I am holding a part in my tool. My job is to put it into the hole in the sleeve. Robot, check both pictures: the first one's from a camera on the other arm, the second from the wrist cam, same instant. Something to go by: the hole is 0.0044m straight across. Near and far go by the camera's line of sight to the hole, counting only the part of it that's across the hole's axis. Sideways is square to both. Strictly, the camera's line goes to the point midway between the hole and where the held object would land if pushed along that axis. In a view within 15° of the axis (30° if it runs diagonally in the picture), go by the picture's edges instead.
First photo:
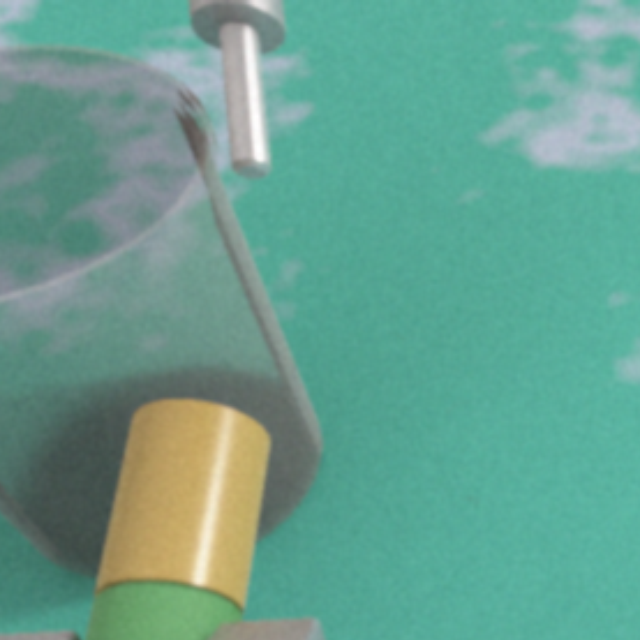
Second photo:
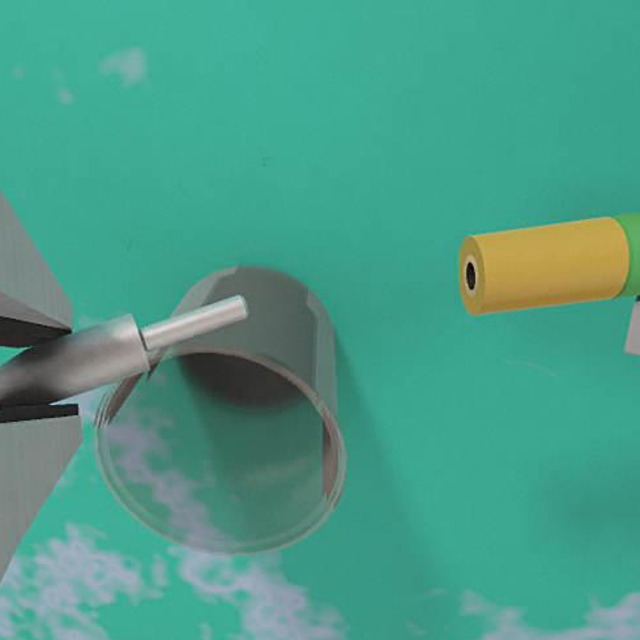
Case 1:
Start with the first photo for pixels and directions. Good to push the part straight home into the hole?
No. Swing the part's rear end 12° to the right and 11° further from the camera, pivoting on its tip. Then slide it straight in.
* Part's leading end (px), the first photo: (251, 172)
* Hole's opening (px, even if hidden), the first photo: (203, 433)
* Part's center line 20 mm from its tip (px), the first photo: (237, 13)
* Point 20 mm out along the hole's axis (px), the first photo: (232, 275)
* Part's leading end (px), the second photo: (245, 305)
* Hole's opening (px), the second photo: (470, 276)
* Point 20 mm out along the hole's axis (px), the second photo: (337, 293)
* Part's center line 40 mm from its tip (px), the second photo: (11, 385)
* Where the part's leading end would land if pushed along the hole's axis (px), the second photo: (470, 276)
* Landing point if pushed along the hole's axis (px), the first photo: (203, 433)
